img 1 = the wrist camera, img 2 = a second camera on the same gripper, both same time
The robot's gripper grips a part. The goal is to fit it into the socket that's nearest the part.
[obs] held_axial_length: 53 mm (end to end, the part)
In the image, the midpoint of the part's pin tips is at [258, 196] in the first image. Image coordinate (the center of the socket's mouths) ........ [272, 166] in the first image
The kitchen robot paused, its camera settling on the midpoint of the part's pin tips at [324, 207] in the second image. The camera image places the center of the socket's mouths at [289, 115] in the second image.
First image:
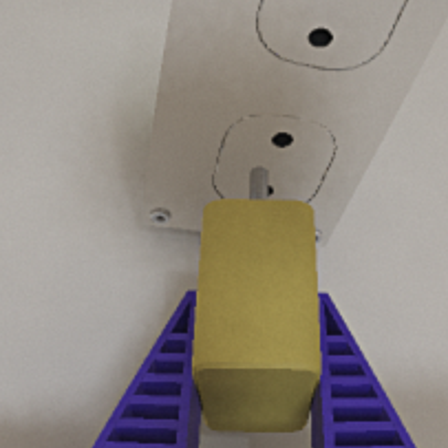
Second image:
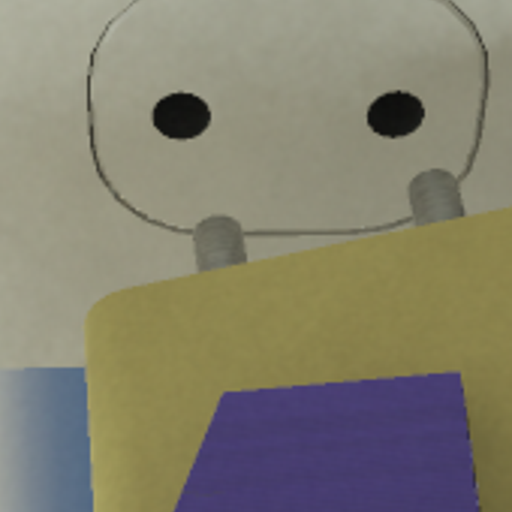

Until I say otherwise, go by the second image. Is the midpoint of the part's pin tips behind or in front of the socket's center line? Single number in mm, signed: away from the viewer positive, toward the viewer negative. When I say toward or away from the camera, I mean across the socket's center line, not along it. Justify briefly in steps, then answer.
The second image: tip at [324, 207], socket at [289, 115]
The first image: tip at [258, 196], socket at [272, 166]
Let g be the gap along the axis, d the offset away from the second image's camera, and s the offset to the right in the second image
s ≈ 2.0 mm
In the second image it looks 8.1 mm out along the axis: 0.62 g + 0.79 d - 0.01 s = 8.1
In the first image it looks 7.3 mm out along the axis: 0.72 g - 0.09 d + 0.69 s = 7.3
Solving: g = 8.7 mm, d = 3.5 mm
Answer: 3.5

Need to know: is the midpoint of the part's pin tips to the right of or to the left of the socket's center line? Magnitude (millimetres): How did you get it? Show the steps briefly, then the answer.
Tip at [324, 207], socket at [289, 115]
Gap along the axis ≈ 8.7 mm
Pushed straight in, it lands at [315, 143]
Its miss has a component of 23.0 px to the right
Scale that way ≈ 11.21 px/mm
Offset = 23.0 / 11.21 = 2.1 mm
Answer: 2.1 mm right

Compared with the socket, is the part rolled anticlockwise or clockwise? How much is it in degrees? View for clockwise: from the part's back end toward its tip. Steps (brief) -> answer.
Across its tip, its midline runs from [194, 235] to [455, 179]
Matched to the socket, that would run from [190, 212] to [455, 201]
So it's rolled about 13° anticlockwise
Answer: 13° anticlockwise

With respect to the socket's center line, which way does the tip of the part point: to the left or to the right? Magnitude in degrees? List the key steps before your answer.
Tip at [324, 207]
10 mm back along its center line: [339, 288]
If it were straight, that would be at [334, 286]
The difference has a component of 4.7 px to the right
At about 12.03 px/mm, that's 4.7 / 12.03 = 0.4 mm
Its back end leans asin(0.4 / 10) = 2° that way, so its tip points to the left
Answer: 2° left
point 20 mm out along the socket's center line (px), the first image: [275, 228]
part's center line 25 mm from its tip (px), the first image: [257, 284]
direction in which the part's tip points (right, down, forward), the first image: [0.01, -0.88, 0.48]
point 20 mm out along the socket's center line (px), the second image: [307, 270]
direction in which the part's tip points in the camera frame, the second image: [-0.14, -0.77, 0.62]
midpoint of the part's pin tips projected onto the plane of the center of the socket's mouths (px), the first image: [258, 171]
